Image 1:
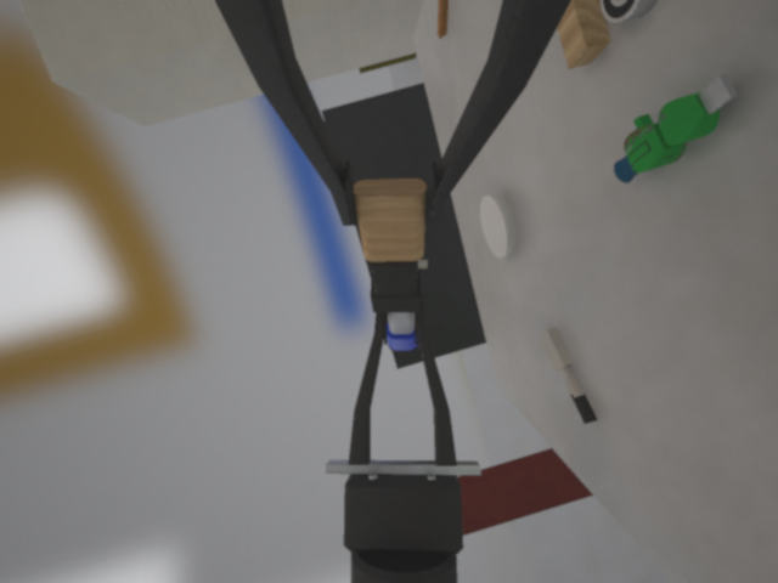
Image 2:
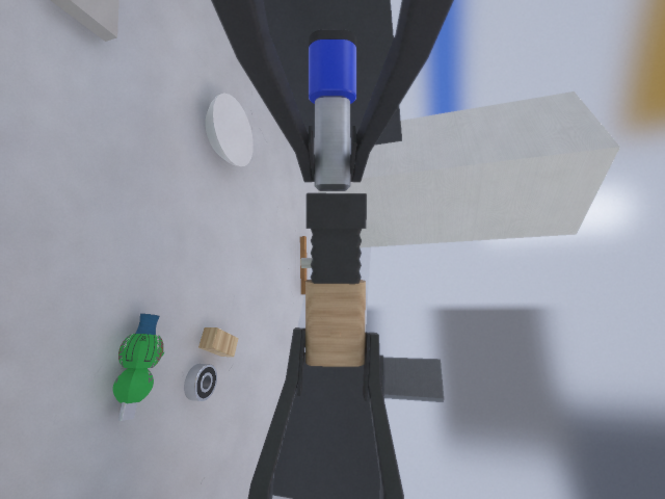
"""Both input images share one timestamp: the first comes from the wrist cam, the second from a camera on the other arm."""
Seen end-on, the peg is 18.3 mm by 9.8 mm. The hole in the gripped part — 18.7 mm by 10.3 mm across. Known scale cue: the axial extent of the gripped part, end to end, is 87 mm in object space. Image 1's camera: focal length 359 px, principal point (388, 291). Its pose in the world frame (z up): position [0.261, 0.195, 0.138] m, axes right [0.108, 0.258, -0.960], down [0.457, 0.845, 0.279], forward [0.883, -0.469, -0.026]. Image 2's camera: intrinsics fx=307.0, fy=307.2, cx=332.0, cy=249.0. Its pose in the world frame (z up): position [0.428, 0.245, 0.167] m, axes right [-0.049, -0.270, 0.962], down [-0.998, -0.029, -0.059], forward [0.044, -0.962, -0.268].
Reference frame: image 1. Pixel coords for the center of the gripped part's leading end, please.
(396, 298)

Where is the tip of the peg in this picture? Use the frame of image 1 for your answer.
(399, 300)

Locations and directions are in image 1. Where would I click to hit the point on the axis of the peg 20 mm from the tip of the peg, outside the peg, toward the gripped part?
(398, 285)

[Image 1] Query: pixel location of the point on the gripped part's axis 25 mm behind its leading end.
(395, 274)

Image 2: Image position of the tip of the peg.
(332, 190)

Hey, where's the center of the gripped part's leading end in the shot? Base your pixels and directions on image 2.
(336, 195)

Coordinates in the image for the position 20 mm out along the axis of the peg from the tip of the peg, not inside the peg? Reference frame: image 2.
(332, 229)

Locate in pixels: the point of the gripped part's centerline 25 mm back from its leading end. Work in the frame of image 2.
(335, 244)

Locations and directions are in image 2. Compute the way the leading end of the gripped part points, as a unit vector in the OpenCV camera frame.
[0.01, -1.00, -0.07]

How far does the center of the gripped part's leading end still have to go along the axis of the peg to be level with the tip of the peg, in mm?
2.5 mm

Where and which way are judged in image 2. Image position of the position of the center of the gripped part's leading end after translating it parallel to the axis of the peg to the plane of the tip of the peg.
(336, 190)

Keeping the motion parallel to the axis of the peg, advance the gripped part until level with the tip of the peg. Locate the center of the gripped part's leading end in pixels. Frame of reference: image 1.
(396, 300)

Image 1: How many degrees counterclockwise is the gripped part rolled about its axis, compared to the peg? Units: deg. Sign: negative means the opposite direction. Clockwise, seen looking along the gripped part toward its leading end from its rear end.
0

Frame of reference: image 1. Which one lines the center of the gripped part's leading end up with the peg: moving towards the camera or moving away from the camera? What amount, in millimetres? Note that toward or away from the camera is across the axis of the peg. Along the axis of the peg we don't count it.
0.3 mm towards

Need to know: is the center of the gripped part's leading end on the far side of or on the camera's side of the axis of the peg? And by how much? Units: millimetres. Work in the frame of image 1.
0.3 mm to the far side

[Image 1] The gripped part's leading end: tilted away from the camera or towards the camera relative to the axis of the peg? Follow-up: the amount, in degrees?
6° towards

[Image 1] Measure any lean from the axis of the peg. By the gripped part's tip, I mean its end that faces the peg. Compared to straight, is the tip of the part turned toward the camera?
Yes

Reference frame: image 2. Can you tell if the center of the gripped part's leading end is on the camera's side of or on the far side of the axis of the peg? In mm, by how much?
0.1 mm to the far side
